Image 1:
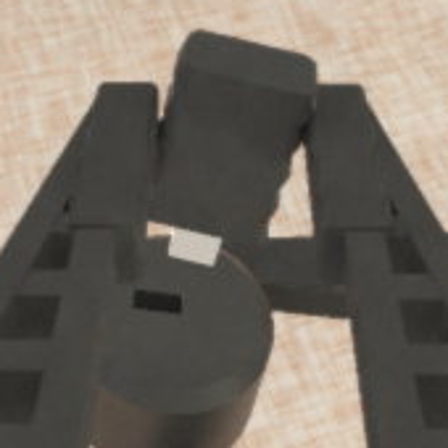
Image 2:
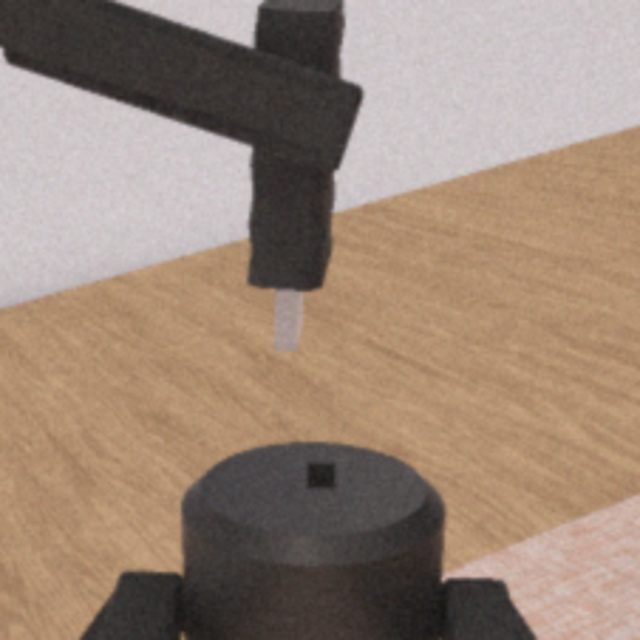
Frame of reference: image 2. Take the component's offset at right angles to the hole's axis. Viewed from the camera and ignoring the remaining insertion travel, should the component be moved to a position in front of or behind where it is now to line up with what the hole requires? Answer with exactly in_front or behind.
behind
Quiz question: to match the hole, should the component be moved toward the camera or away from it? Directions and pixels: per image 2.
Away from it
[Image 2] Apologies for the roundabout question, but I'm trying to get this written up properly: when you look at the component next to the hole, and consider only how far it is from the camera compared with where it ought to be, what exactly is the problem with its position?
It's too close to the camera
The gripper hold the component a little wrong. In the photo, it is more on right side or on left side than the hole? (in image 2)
Left side
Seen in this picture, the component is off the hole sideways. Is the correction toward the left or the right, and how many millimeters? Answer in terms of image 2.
Toward the right, 3 mm
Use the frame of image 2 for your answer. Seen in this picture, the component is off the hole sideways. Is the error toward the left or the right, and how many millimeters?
Toward the left, 3 mm
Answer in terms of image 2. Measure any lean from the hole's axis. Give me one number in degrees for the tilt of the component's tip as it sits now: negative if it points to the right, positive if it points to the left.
+2°
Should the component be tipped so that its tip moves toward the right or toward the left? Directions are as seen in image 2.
Its tip should move toward the right.
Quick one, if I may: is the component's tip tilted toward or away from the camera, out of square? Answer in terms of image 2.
Away
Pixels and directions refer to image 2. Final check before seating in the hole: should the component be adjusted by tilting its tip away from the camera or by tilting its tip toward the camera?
It should be adjusted by tilting its tip 3° toward the camera.
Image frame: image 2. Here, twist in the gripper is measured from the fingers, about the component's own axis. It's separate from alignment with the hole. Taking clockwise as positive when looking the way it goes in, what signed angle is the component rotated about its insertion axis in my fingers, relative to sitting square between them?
6°
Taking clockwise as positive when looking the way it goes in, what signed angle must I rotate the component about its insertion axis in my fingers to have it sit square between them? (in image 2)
-6°
